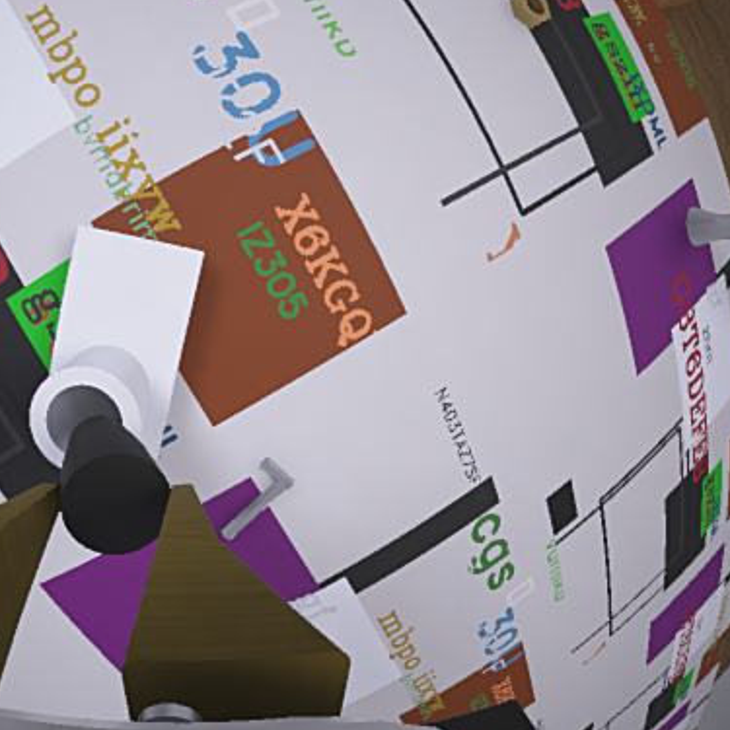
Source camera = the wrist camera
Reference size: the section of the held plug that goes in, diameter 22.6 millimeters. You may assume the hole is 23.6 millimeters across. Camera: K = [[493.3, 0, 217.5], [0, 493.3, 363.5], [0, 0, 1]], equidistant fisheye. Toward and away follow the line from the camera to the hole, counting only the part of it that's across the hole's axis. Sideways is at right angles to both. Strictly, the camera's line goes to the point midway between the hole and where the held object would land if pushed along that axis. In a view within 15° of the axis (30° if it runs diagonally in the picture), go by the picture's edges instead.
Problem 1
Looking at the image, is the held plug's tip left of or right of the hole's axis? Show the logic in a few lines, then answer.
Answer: Tip at (99, 445), hole at (83, 423)
Gap along the axis ≈ 8.0 mm
Pushed straight in, it lands at (104, 436)
Its miss has a component of 24.2 px right
Scale that way ≈ 3.35 px/mm
Offset = 24.2 / 3.35 = 7.2 mm
So: Right

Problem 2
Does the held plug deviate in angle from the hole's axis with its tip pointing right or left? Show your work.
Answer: Tip at (99, 445)
30 mm back along its center line: (112, 488)
If it were straight, that would be at (79, 491)
The difference has a component of 27.8 px right
At about 4.41 px/mm, that's 27.8 / 4.41 = 6.3 mm
Its back end leans asin(6.3 / 30) = 12° that way, so its tip points left
So: Left

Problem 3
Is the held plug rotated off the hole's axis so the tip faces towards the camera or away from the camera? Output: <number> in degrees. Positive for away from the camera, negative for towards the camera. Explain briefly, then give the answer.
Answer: Tip at (99, 445)
30 mm back along its center line: (112, 488)
If it were straight, that would be at (79, 491)
The difference has a component of 15.6 px towards the camera
At about 3.86 px/mm, that's 15.6 / 3.86 = 4.0 mm
Its back end leans asin(4.0 / 30) = 8° that way, so its tip points away from the camera
So: 8
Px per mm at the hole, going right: 3.3
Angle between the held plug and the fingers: 16°
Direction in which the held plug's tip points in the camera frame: [-0.31, -0.17, 0.93]
